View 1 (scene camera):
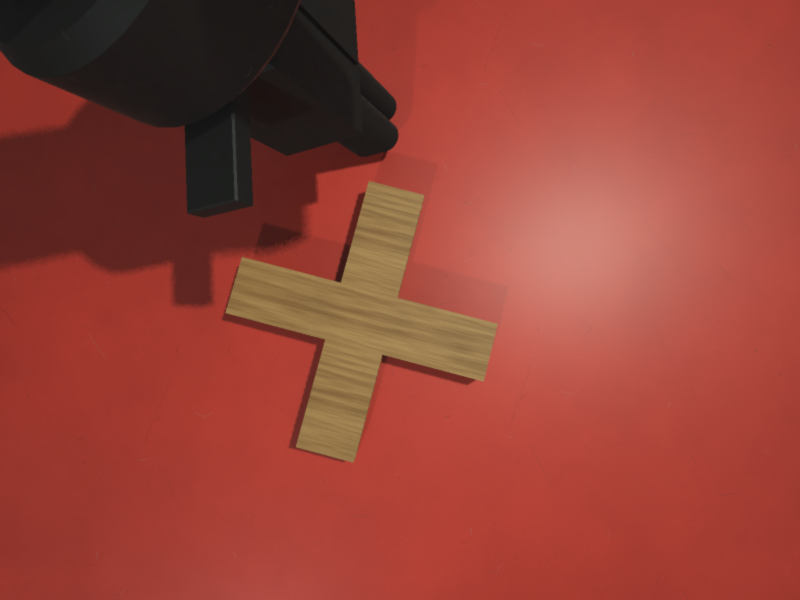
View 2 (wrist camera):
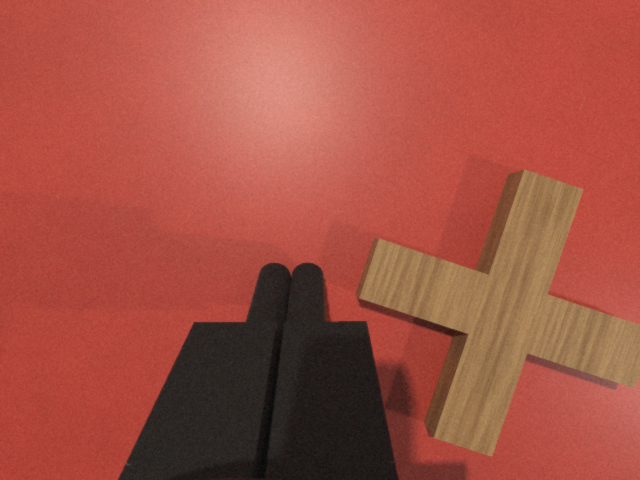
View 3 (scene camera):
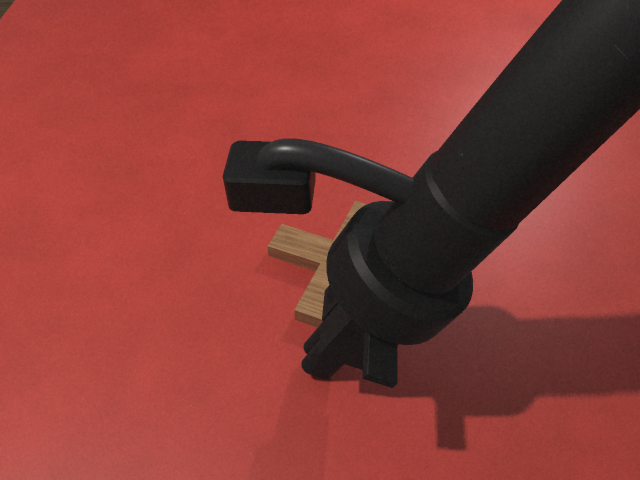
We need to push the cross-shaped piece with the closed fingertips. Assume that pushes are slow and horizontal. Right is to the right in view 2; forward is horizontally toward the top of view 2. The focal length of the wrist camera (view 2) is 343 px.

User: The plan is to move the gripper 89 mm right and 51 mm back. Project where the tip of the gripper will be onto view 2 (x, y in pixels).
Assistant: [508, 406]

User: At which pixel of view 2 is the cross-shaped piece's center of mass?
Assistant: [500, 310]

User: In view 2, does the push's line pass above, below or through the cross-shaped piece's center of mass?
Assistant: Below it

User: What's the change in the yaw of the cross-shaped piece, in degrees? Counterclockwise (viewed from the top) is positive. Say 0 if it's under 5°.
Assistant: 47
